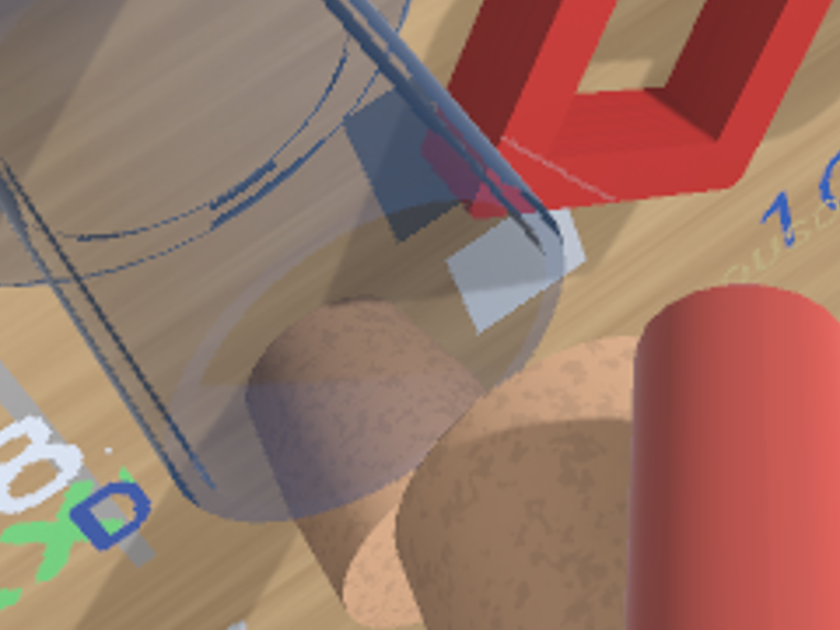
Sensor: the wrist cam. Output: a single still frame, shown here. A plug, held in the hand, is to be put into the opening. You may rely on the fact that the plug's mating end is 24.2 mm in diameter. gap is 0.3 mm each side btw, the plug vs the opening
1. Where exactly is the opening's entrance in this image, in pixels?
(374, 357)
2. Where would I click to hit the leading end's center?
(547, 464)
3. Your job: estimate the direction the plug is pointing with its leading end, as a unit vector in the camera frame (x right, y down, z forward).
[-0.55, -0.60, 0.58]
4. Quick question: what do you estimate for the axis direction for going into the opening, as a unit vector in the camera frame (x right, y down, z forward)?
[-0.58, -0.59, 0.56]
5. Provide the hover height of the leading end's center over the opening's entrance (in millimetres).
14.4 mm
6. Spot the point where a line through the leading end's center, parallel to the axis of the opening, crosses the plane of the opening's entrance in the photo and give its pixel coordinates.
(420, 299)
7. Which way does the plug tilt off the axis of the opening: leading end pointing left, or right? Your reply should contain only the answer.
right
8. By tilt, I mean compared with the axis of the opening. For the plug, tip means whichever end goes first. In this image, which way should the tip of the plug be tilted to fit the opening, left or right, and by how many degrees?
Left, 2 degrees
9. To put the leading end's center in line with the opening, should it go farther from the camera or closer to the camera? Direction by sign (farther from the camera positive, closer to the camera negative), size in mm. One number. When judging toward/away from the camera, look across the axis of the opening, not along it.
2.0
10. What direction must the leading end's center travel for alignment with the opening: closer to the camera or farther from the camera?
farther
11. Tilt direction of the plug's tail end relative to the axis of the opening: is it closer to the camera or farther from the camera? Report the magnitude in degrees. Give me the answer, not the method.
closer, 2°
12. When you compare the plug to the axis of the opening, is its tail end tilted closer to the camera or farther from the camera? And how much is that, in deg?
closer, 2°
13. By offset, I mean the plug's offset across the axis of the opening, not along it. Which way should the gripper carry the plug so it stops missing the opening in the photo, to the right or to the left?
It should carry it to the left.
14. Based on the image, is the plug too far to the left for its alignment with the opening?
No
